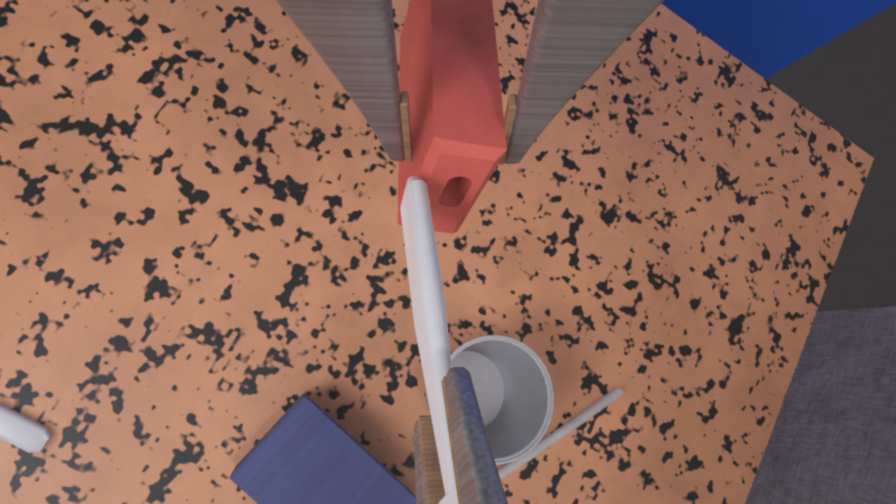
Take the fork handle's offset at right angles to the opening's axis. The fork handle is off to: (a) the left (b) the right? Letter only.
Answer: a
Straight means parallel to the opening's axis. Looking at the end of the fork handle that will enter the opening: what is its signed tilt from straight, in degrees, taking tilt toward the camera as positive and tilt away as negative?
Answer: -7°
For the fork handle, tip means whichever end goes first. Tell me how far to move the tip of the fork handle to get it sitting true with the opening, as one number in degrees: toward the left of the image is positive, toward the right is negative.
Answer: -6°
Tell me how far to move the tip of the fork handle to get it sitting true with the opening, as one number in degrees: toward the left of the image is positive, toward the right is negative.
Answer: -6°
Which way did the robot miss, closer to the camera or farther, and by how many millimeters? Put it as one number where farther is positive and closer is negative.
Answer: -4.5 mm
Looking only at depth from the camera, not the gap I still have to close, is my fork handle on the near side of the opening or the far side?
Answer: It's on the near side.
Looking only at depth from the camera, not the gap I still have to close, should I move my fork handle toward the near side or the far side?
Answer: Toward the far side.
